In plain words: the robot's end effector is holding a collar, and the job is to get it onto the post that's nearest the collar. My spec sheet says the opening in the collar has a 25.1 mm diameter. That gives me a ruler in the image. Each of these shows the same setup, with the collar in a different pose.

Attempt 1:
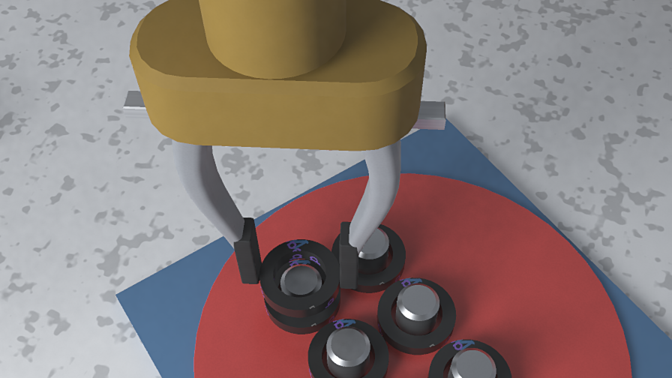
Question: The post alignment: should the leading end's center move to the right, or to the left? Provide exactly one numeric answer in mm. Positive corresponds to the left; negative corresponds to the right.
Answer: -0.3

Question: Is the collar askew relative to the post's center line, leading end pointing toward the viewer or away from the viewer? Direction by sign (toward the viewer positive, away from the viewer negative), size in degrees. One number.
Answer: 0

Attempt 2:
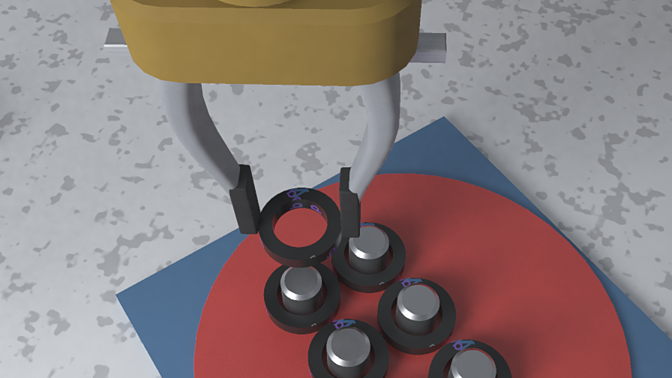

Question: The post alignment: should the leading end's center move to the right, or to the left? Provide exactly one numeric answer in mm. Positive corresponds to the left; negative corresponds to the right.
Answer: 2.2

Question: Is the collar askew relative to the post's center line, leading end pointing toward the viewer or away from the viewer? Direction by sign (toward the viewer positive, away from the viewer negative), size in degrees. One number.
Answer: -3

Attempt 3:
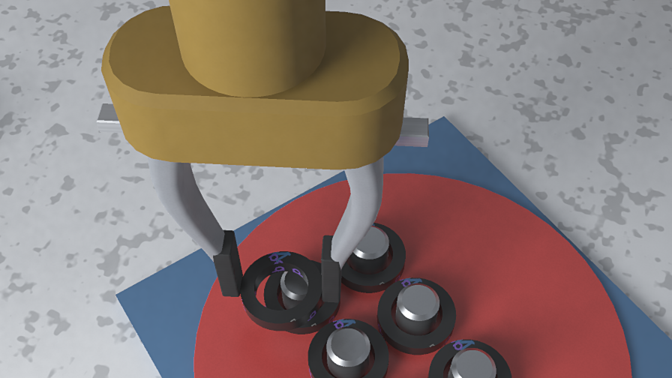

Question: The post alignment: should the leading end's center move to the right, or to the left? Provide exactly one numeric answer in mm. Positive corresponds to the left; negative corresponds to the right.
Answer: -9.4

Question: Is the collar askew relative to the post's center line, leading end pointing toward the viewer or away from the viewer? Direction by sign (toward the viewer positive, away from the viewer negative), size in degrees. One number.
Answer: 1

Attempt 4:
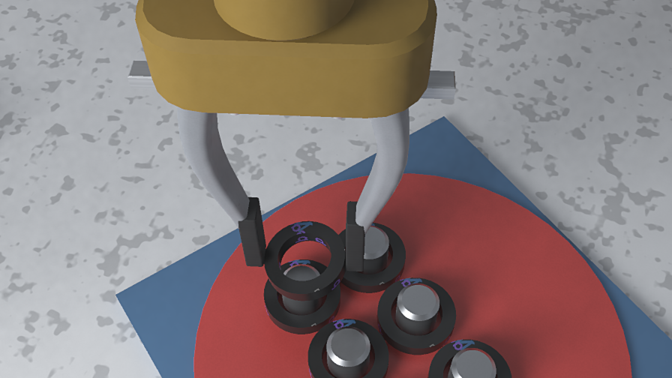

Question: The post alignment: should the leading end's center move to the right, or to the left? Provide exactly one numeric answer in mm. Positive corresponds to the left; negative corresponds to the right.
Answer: 3.5

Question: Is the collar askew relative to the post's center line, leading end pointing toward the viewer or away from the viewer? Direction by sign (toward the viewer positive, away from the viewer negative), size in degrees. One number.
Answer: -2

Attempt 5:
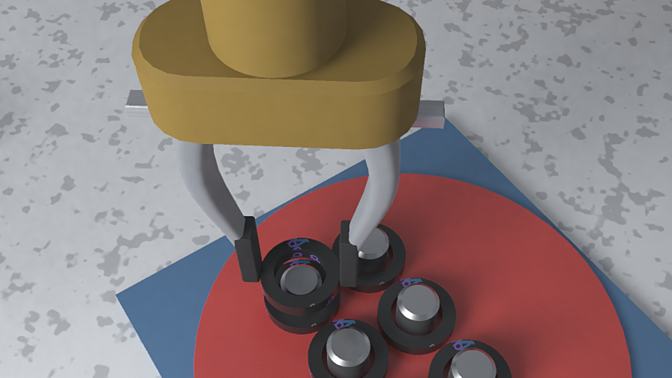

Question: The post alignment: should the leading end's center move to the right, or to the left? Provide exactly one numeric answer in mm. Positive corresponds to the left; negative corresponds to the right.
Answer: 0.0

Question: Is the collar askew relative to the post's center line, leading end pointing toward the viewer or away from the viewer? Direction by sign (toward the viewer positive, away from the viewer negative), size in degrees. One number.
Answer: 0

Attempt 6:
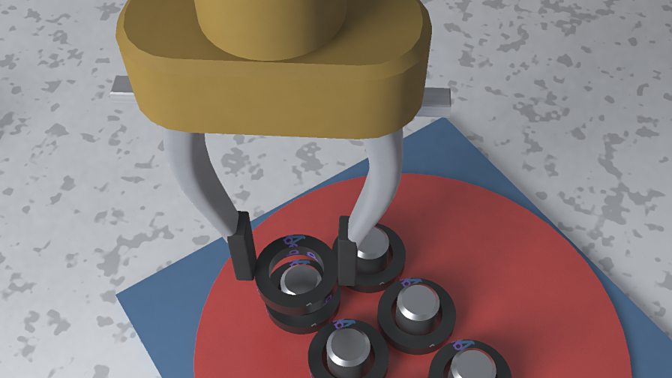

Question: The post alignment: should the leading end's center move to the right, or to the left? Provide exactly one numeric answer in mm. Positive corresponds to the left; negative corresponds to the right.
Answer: -1.6

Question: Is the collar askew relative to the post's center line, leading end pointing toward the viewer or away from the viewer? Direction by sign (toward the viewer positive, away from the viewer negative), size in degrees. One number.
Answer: 0

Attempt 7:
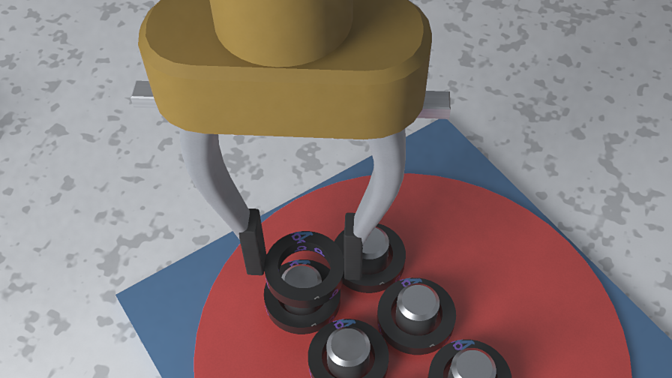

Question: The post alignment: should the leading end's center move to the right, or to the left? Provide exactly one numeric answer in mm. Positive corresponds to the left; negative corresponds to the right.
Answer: 2.3

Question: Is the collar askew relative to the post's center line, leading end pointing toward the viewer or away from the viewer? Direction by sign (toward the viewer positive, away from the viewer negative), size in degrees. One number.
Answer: 0

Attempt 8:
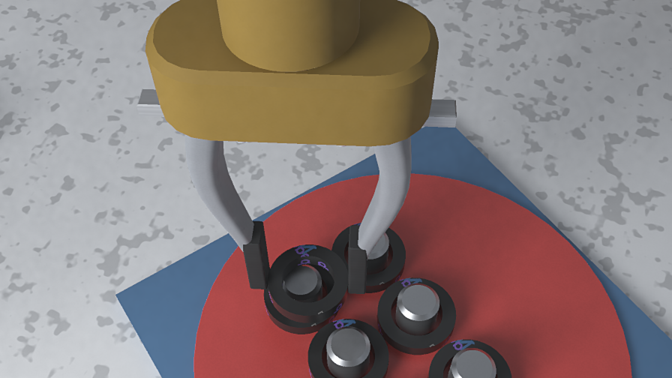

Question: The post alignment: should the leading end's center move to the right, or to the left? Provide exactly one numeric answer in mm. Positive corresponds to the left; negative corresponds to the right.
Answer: 3.5

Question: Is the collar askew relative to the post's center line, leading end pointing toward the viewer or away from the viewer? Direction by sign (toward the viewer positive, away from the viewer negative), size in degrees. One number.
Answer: 0
